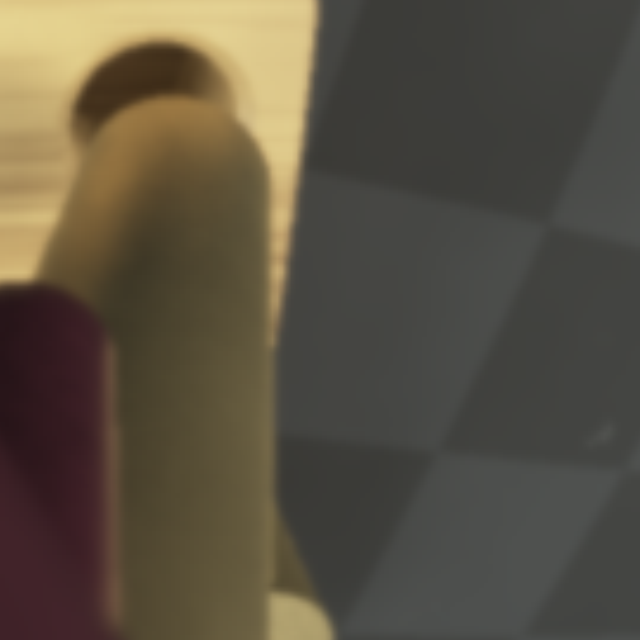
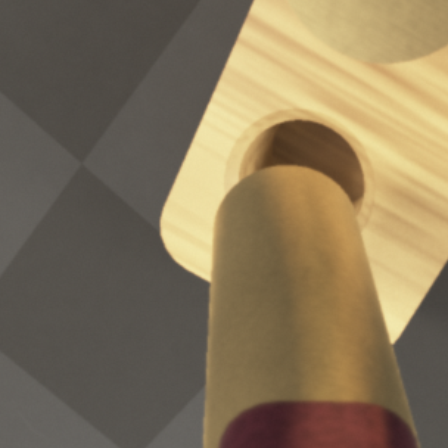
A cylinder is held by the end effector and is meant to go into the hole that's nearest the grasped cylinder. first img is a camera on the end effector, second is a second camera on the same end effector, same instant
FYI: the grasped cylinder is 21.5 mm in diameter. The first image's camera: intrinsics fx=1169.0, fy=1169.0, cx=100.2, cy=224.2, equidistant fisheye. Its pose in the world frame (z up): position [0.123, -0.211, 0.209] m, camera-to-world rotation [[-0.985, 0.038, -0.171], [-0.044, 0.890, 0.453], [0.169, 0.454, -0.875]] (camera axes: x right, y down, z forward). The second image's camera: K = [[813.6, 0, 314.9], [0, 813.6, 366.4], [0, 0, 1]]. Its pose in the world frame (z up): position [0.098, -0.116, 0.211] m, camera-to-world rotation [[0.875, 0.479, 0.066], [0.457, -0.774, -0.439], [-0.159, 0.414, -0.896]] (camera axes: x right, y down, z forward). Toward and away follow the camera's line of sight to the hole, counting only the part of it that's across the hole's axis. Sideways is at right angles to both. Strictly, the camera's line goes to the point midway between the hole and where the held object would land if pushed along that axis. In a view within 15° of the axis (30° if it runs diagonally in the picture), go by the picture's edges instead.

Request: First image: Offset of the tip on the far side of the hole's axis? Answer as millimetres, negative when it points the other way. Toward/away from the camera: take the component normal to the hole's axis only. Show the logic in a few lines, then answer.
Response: The first image: tip at [175, 190], hole at [158, 127]
The second image: tip at [285, 234], hole at [298, 188]
Let g be the gap along the axis, d the offset away from the first image's camera, and s the offset to the right in the first image
s ≈ -1.7 mm
In the first image it looks 6.9 mm out along the axis: 0.44 g + 0.9 d + 0.01 s = 6.9
In the second image it looks 6.3 mm out along the axis: 0.28 g - 0.72 d + 0.63 s = 6.3
Solving: g = 20.4 mm, d = -2.3 mm
So: -2.3
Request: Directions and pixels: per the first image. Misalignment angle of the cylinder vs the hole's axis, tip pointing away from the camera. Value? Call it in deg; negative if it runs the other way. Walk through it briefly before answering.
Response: Tip at [175, 190]
50 mm back along its center line: [124, 437]
If it were straight, that would be at [323, 475]
The difference has a component of 104.3 px closer to the camera
At about 10.11 px/mm, that's 104.3 / 10.11 = 10.3 mm
Its tail end leans asin(10.3 / 50) = 12° that way, so its tip points farther from the camera
So: 12
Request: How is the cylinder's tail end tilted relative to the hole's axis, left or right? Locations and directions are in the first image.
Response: left
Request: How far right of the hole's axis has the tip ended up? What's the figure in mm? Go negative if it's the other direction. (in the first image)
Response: -1.7
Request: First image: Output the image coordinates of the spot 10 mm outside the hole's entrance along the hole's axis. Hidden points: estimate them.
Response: [175, 159]
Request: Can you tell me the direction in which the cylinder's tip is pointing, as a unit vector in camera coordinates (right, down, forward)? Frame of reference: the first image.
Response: [0.13, -0.38, 0.91]
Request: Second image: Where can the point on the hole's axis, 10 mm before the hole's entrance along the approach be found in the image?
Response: [287, 202]
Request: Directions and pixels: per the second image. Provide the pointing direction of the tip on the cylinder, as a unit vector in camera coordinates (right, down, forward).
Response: [-0.08, -0.59, 0.80]
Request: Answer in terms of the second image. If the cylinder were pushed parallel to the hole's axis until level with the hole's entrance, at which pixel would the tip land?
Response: [309, 201]
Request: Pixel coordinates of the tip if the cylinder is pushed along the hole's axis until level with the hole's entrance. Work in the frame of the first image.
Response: [138, 120]
